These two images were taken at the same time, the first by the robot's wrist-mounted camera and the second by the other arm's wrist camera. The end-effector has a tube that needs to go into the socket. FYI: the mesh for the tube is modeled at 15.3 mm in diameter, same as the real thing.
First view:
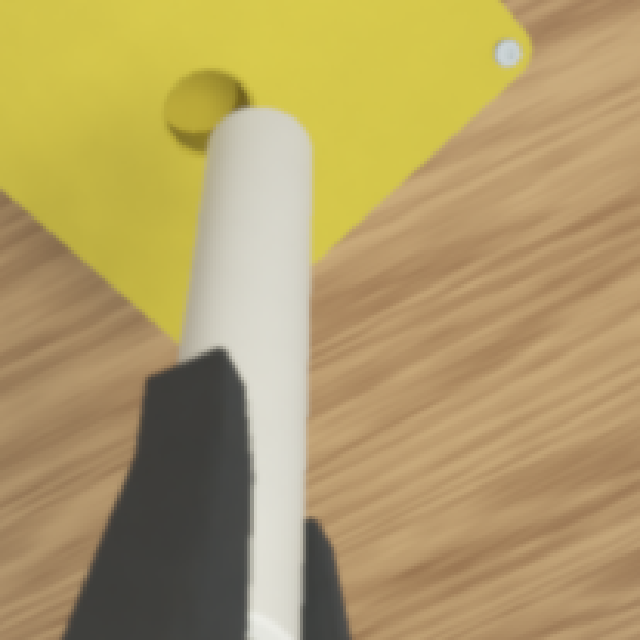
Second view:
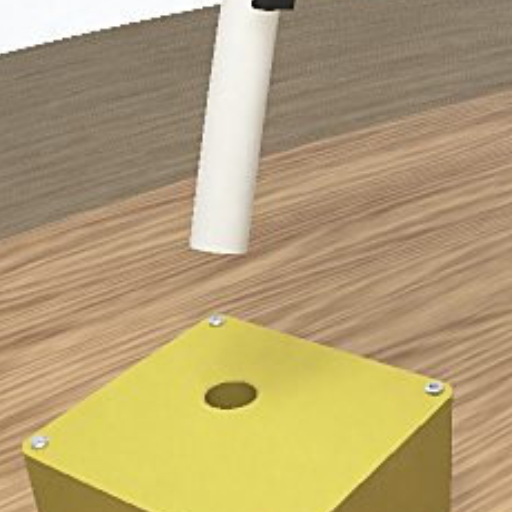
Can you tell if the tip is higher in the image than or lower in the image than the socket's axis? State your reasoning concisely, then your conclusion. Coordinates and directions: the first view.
Tip at [260, 152], socket at [209, 113]
Gap along the axis ≈ 49.1 mm
Pushed straight in, it lands at [207, 79]
Its miss has a component of 34.4 px up in the image
Scale that way ≈ 5.27 px/mm
Offset = 34.4 / 5.27 = 6.5 mm
Answer: Higher

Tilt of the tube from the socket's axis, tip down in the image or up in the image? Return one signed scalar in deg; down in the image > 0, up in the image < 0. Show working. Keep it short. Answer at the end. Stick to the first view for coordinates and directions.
Tip at [260, 152]
30 mm back along its center line: [250, 272]
If it were straight, that would be at [305, 218]
The difference has a component of 56.9 px down in the image
At about 7.35 px/mm, that's 56.9 / 7.35 = 7.7 mm
Its back end leans asin(7.7 / 30) = 15° that way, so its tip points up in the image
Answer: -15
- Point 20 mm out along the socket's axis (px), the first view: [228, 142]
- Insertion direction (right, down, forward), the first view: [-0.13, -0.52, 0.85]
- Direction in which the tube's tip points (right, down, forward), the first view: [0.09, -0.72, 0.69]
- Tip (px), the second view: [218, 248]
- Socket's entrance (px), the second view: [230, 392]
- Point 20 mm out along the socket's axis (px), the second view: [223, 333]
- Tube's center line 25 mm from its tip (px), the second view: [229, 154]
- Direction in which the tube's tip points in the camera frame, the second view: [-0.15, 0.96, 0.25]
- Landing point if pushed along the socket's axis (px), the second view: [234, 404]
